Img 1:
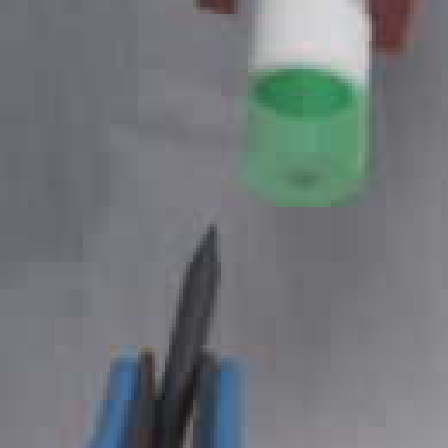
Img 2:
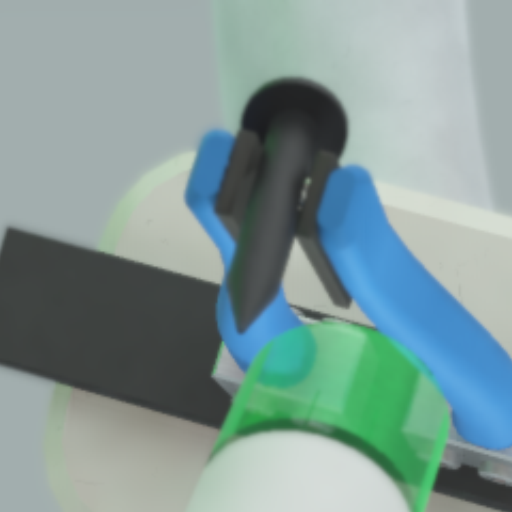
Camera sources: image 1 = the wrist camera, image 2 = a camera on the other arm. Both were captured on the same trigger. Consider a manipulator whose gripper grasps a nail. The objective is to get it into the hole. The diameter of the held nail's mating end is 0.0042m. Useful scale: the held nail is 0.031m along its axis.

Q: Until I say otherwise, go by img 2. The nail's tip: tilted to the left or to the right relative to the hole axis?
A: Right
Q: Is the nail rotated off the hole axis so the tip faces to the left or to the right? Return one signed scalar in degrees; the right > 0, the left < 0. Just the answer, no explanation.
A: +6
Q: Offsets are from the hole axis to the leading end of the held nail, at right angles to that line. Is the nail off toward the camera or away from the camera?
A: away from the camera
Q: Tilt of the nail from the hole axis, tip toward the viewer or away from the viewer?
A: Toward
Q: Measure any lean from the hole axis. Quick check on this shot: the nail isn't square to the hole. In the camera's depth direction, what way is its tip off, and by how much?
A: Toward the camera, 3°
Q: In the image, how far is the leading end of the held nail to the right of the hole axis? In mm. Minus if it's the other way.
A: -9.2
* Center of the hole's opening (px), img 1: (299,179)
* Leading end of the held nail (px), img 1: (213,225)
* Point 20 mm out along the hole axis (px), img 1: (287,336)
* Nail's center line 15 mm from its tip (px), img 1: (188,342)
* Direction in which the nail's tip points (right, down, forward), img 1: [0.18, -0.93, 0.31]
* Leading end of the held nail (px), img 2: (240,330)
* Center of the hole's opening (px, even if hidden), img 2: (346,407)
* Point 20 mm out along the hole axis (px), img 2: (403,254)
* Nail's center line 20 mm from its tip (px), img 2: (277,191)
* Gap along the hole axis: 7.1 mm
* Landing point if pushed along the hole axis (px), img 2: (215,387)
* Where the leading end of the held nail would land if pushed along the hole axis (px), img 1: (218,170)
